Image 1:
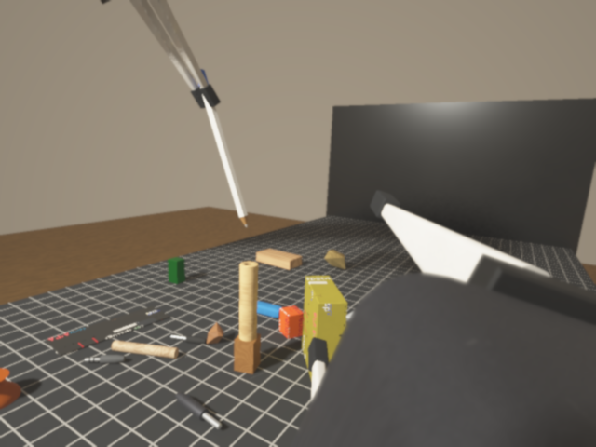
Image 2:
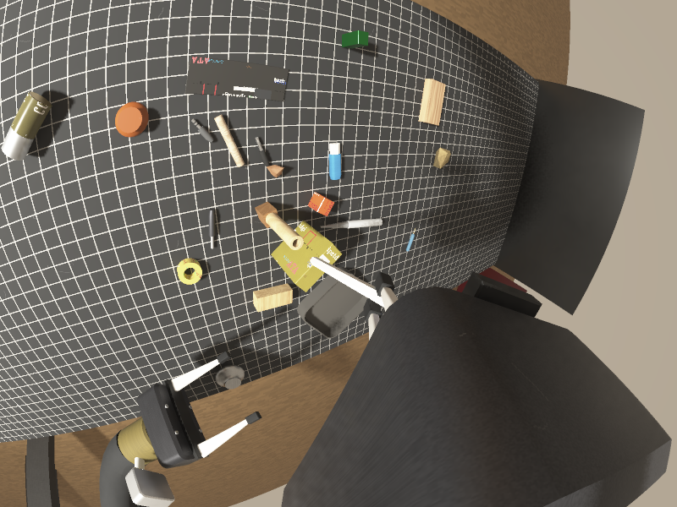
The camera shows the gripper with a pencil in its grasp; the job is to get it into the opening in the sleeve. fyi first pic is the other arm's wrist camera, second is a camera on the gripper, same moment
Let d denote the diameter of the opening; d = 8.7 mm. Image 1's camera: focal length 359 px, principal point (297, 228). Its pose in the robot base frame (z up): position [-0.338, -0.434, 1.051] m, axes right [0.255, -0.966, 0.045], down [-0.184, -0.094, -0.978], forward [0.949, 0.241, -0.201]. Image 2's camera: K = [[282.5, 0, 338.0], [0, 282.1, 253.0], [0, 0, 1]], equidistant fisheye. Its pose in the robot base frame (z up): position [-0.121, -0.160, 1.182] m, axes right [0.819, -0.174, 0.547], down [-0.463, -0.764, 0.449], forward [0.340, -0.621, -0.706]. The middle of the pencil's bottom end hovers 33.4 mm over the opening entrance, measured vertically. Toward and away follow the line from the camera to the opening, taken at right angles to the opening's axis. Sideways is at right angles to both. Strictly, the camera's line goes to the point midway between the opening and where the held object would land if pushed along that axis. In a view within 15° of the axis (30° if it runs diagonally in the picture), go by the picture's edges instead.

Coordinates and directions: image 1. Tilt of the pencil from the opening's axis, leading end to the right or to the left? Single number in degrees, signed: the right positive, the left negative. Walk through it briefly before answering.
Leading end at (246, 227)
50 mm back along its center line: (229, 170)
If it were straight, that would be at (247, 167)
The difference has a component of 18.3 px to the left
At about 1.22 px/mm, that's 18.3 / 1.22 = 15.0 mm
Its back end leans asin(15.0 / 50) = 17° that way, so its leading end points to the right
So: +17

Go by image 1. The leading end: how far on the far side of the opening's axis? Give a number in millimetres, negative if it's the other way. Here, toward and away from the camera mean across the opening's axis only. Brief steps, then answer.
Image 1: leading end at (246, 227), opening at (249, 263)
Image 2: leading end at (310, 258), opening at (296, 243)
Let g be the gap along the axis, d the offset away from image 1's camera, and s the offset to the right in image 1
s ≈ -2.7 mm
In image 1 it looks 31.3 mm out along the axis: 0.95 g + 0.3 d = 31.3
In image 2 it looks 1.6 mm across the axis (down is positive): -1.0 d = 1.6
Solving: g = 33.5 mm, d = -1.6 mm
So: -1.6

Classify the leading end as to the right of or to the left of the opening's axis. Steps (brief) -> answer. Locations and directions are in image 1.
Leading end at (246, 227), opening at (249, 263)
Gap along the axis ≈ 33.4 mm
Pushed straight in, it lands at (246, 264)
Its miss has a component of 3.1 px to the left
Scale that way ≈ 1.15 px/mm
Offset = 3.1 / 1.15 = 2.7 mm
So: left

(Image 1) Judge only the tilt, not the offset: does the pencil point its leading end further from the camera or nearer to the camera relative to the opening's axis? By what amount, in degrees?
nearer, 7°
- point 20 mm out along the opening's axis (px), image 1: (249, 241)
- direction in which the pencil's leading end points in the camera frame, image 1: [0.27, 0.95, 0.13]
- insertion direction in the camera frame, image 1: [-0.05, 0.98, 0.20]
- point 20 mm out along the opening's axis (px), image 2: (306, 252)
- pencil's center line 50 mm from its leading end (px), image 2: (334, 271)
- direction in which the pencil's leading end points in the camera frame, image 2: [-0.45, -0.19, 0.87]
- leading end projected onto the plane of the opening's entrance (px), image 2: (294, 242)
